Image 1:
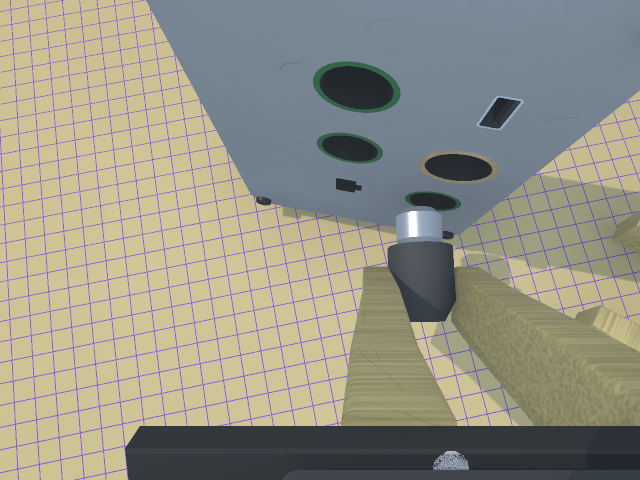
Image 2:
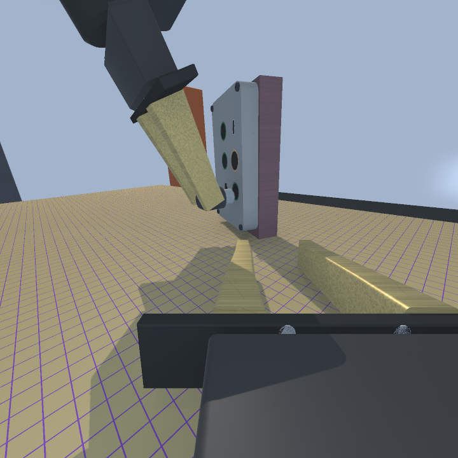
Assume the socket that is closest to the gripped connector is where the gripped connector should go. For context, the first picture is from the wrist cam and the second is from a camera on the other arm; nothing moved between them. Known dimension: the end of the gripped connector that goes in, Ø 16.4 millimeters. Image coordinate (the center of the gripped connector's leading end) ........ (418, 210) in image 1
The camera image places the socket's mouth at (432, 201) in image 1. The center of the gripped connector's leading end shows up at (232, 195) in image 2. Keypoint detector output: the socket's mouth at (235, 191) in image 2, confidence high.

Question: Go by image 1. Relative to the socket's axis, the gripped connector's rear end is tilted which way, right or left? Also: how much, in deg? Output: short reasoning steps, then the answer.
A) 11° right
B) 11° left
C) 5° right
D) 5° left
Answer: Tip at (418, 210)
30 mm back along its center line: (421, 292)
If it were straight, that would be at (405, 290)
The difference has a component of 16.5 px right
At about 2.9 px/mm, that's 16.5 / 2.9 = 5.7 mm
Its rear end leans asin(5.7 / 30) = 11° that way, so its tip points left
Answer: A
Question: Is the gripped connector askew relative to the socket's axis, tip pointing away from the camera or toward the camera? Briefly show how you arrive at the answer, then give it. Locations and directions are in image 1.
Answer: If it were straight, the gripped connector would be seen about 72° from end-on
It's seen about 74° from end-on
Its rear end leans 74 - 72 = 2° away from the camera, so its tip points toward the camera
Answer: toward
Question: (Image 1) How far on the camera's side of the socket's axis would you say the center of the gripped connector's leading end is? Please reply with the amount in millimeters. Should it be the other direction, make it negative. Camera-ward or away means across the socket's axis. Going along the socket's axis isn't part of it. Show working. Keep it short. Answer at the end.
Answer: Image 1: tip at (418, 210), socket at (432, 201)
Image 2: tip at (232, 195), socket at (235, 191)
Let g be the gap along the axis, d the offset away from image 1's camera, and s the offset to the right in image 1
s ≈ -4.6 mm
In image 1 it looks 3.9 mm out along the axis: 0.94 g + 0.33 d = 3.9
In image 2 it looks 4.4 mm across the axis (down is positive): 1.0 d = 4.4
Solving: g = 2.6 mm, d = 4.4 mm
Answer: -4.4
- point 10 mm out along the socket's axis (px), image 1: (428, 228)
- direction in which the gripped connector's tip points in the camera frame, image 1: [0.00, -0.98, 0.20]
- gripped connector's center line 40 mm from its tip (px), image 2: (198, 200)
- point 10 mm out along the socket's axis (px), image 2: (226, 192)
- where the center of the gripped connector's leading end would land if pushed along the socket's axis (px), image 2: (234, 195)
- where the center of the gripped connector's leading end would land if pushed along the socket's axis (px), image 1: (419, 203)
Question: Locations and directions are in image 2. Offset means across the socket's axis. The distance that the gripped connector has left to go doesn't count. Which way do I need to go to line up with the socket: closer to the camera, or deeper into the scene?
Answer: Closer to the camera.
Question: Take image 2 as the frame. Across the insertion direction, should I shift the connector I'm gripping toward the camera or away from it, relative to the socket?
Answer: I should shift it toward the camera.
